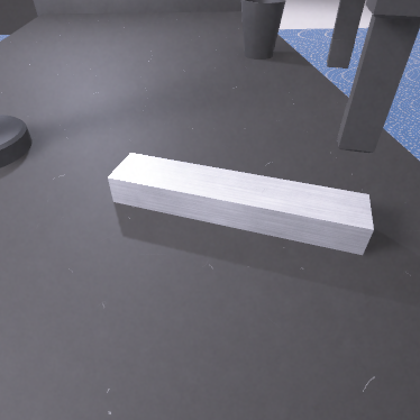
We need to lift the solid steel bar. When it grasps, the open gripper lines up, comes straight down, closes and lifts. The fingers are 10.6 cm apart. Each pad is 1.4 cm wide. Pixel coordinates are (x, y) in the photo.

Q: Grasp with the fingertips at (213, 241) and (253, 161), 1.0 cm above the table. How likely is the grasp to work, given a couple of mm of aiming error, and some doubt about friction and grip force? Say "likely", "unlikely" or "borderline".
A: borderline
